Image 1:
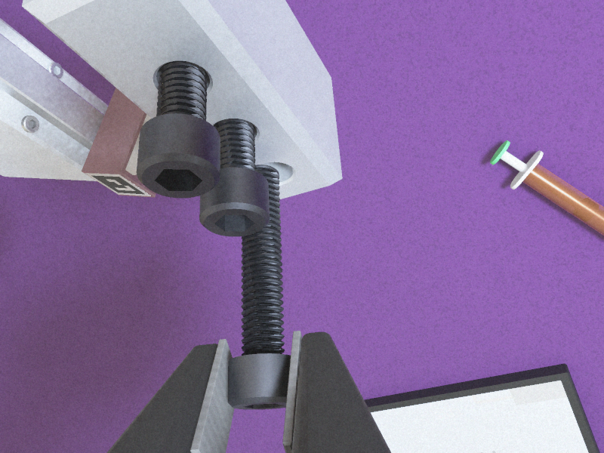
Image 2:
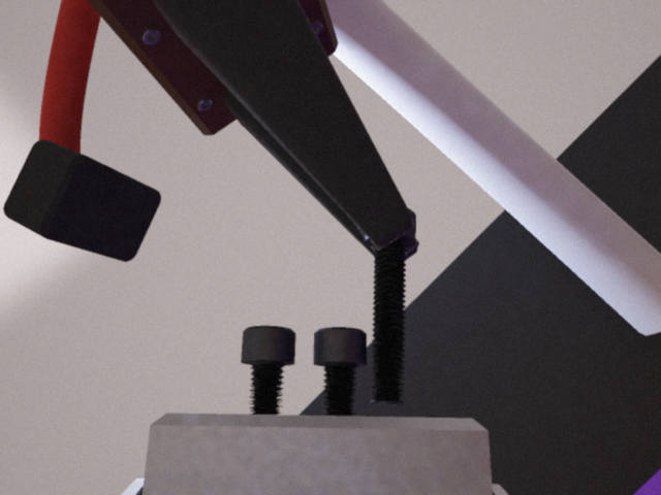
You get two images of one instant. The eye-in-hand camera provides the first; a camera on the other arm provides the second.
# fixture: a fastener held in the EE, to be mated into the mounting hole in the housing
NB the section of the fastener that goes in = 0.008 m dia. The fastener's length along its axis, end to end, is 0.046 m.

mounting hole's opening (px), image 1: (273, 174)
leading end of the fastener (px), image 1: (260, 173)
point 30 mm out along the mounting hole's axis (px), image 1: (279, 306)
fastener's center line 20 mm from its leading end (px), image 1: (261, 264)
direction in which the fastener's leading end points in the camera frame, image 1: [-0.04, -0.91, 0.41]
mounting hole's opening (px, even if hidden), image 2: (413, 418)
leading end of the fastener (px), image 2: (387, 404)
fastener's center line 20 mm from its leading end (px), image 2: (389, 316)
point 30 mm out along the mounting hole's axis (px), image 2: (409, 288)
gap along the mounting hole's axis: 2.9 mm
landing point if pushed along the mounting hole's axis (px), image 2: (387, 417)
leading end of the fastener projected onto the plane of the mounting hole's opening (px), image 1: (260, 161)
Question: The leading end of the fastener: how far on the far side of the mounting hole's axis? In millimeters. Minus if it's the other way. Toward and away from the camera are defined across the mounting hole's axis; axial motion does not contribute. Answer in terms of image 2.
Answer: -0.9
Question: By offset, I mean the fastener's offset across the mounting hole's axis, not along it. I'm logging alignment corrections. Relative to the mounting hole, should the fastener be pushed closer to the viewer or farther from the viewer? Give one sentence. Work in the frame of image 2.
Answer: It should be pushed farther from the viewer.
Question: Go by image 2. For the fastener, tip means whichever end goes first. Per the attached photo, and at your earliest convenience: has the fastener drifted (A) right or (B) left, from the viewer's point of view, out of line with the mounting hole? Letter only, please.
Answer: B
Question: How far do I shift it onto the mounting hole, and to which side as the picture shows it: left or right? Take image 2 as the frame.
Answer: 5.8 mm to the right
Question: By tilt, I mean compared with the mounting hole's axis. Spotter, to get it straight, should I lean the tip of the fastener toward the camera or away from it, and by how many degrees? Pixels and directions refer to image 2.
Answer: Toward the camera, 2°
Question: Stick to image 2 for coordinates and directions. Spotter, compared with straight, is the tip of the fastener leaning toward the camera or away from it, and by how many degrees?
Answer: Away from the camera, 2°
